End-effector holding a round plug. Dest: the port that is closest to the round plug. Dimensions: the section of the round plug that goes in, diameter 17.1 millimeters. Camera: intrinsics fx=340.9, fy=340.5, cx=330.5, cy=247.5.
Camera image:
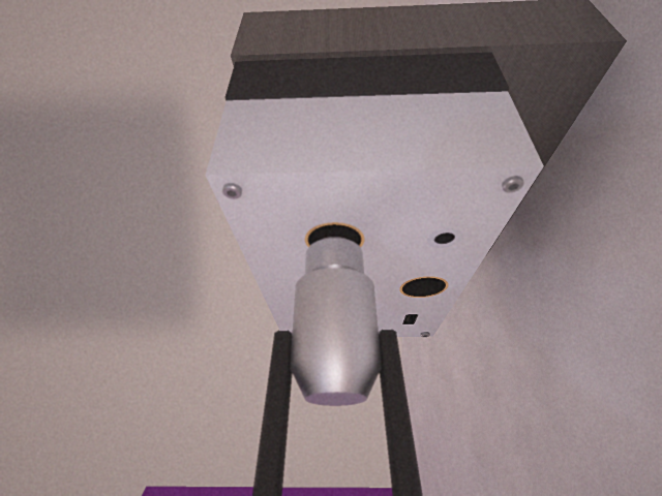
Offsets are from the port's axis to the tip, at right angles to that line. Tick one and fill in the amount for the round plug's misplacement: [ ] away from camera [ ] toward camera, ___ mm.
Toward camera, 5.3 mm
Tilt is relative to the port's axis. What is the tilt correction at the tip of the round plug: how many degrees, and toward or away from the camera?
3° toward the camera
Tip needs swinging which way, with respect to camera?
Toward the camera.
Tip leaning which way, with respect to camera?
Away from the camera.
